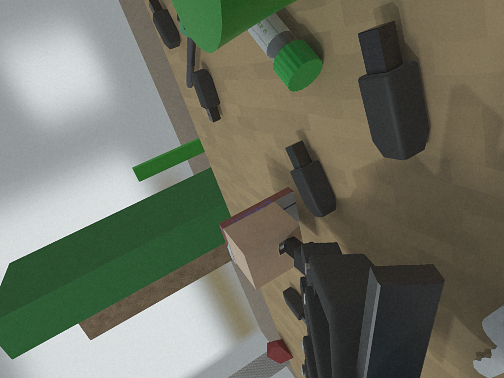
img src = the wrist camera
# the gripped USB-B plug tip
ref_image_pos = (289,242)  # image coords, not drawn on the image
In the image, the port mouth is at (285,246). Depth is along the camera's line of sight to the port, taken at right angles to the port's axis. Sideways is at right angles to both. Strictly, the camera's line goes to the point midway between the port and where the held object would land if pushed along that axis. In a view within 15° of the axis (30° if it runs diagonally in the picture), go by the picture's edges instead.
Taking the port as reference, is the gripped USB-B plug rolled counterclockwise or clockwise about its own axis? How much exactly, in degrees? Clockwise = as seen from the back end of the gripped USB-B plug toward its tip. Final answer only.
14 deg clockwise
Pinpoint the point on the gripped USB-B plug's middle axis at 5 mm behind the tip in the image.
(294,247)
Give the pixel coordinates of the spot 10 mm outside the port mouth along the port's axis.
(295,256)
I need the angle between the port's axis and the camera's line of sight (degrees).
49
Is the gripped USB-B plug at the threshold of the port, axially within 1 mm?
yes
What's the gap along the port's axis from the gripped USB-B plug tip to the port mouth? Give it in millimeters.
0.5 mm
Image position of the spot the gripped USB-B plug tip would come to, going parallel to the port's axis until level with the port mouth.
(289,242)
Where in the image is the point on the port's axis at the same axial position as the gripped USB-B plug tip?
(285,247)
